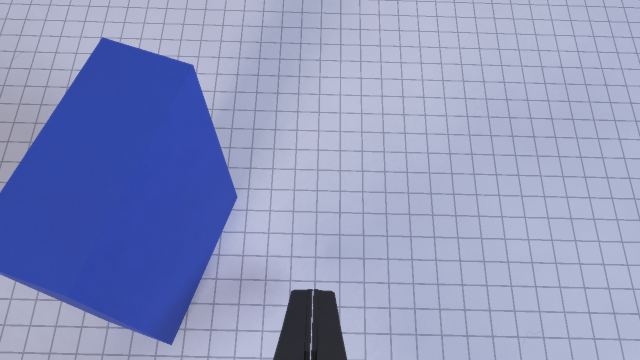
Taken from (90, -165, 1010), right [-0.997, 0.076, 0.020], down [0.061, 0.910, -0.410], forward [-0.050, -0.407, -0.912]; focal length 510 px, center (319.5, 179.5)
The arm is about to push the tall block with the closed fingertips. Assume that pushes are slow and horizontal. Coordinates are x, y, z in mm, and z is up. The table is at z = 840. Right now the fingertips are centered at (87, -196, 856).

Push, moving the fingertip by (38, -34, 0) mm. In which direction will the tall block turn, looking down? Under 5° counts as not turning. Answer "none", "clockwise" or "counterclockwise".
counterclockwise
